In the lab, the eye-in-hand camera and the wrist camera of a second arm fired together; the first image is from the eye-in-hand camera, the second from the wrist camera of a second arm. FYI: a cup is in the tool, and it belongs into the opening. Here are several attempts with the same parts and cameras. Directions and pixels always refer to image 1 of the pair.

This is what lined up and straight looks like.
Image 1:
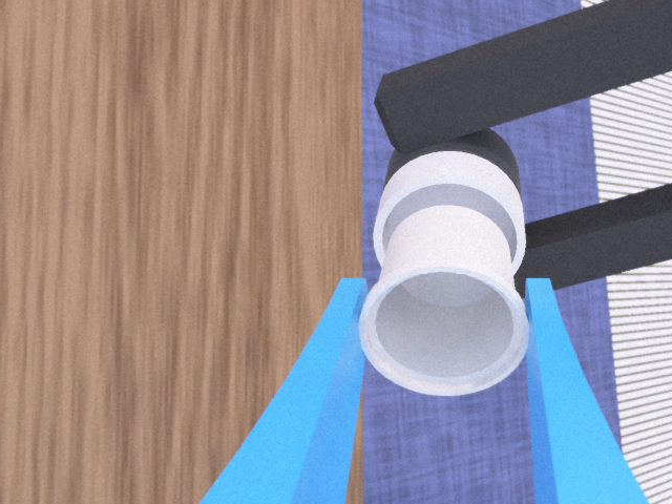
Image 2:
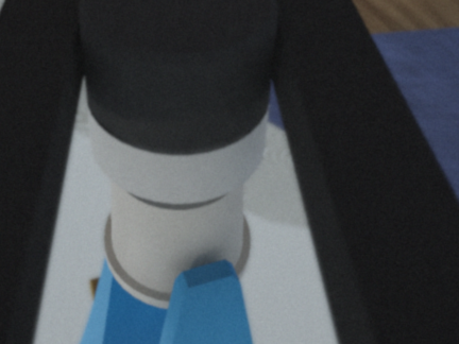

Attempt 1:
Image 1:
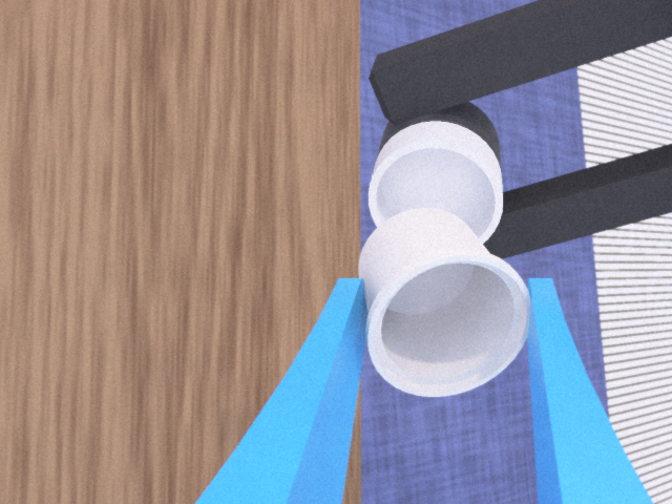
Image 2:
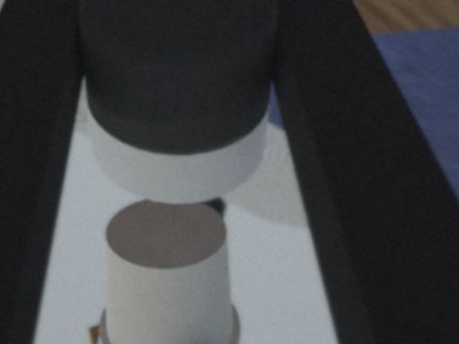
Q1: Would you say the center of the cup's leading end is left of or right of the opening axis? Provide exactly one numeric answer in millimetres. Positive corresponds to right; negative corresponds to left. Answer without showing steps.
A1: -1.9

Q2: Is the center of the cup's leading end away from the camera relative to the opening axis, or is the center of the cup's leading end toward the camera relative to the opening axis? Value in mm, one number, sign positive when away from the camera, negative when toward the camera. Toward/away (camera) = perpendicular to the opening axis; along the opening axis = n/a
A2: -1.4

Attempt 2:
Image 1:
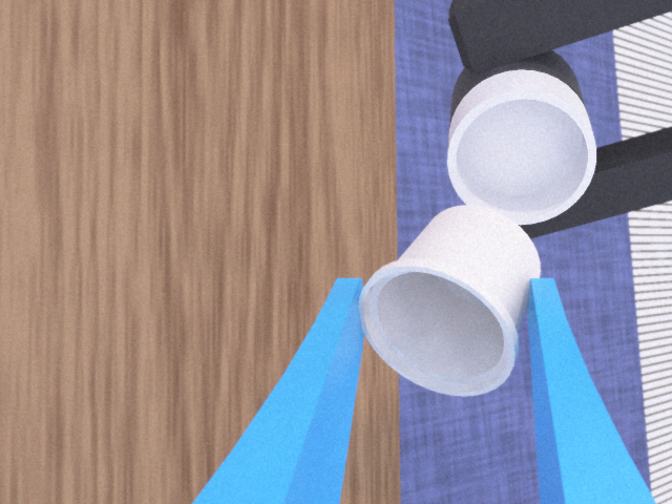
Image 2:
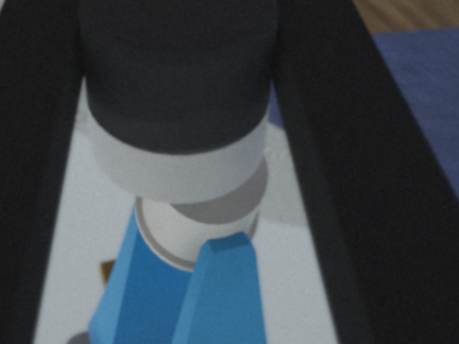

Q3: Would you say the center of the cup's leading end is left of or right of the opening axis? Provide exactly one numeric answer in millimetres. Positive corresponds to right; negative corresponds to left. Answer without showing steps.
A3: -8.8

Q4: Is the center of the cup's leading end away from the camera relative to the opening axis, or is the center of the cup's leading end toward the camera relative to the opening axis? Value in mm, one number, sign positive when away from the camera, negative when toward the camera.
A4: 9.2

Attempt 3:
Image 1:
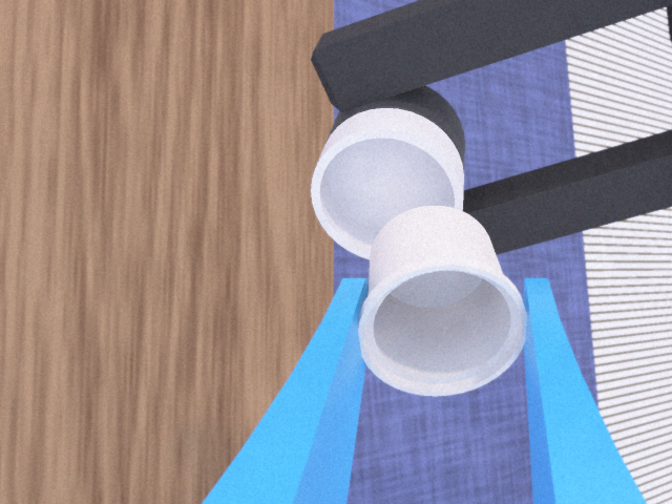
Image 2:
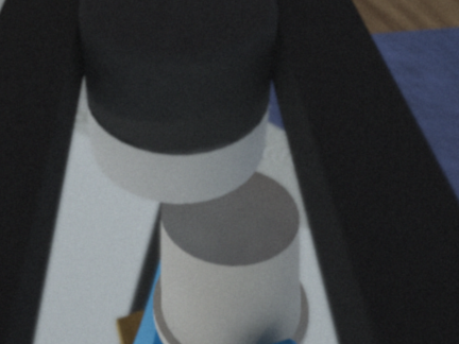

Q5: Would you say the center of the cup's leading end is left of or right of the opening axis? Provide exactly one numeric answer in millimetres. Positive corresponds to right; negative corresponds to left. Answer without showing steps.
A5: 10.0

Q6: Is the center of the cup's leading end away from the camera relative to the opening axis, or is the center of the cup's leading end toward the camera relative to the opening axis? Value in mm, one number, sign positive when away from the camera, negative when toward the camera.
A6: 4.4

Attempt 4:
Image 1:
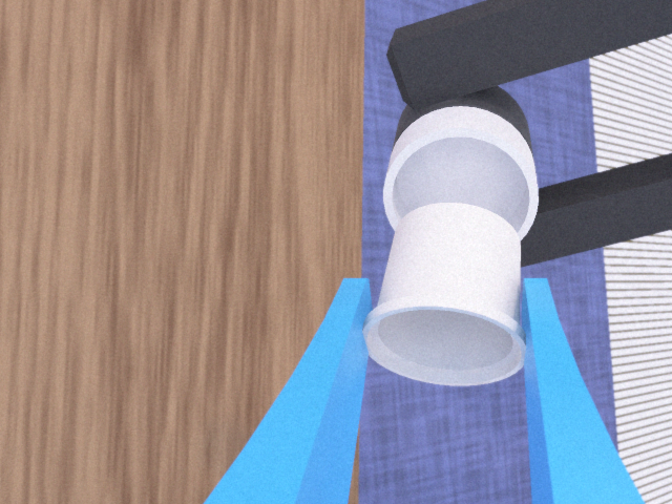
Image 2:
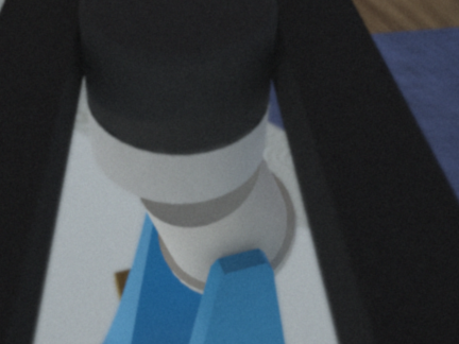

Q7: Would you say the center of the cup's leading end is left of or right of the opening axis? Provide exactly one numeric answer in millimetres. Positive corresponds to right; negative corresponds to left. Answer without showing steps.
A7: -0.3

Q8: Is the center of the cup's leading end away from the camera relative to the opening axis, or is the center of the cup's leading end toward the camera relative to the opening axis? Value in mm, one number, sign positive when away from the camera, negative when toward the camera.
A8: 3.8
